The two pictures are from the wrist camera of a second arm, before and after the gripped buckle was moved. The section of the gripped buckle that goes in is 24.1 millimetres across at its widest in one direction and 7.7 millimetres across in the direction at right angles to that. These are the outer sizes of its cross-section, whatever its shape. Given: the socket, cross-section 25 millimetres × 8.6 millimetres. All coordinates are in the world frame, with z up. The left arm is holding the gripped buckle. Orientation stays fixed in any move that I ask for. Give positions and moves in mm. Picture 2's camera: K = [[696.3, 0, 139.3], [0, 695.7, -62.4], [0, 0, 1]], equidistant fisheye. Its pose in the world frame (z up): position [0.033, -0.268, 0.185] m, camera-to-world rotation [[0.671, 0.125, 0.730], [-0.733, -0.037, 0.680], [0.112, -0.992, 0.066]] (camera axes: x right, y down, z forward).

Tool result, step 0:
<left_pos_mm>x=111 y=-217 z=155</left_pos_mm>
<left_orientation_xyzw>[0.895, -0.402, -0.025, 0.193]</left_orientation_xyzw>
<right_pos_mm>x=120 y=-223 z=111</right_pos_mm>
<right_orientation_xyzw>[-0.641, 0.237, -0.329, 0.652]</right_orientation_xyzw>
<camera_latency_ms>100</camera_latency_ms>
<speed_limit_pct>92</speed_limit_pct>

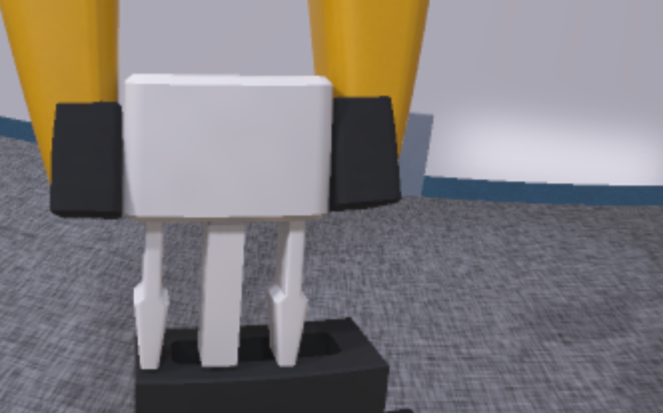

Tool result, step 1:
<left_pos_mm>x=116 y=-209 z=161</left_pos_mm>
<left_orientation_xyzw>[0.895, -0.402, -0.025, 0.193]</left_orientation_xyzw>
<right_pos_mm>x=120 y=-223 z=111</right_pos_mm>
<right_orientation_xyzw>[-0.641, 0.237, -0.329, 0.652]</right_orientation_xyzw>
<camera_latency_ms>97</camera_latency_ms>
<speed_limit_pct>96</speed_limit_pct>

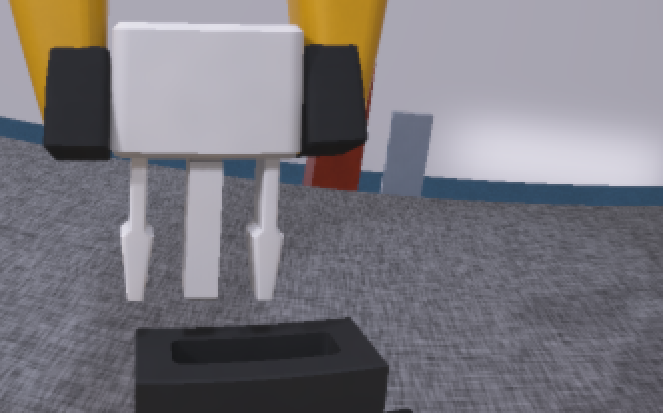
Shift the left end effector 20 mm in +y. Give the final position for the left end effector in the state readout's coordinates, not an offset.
x=116 y=-189 z=161
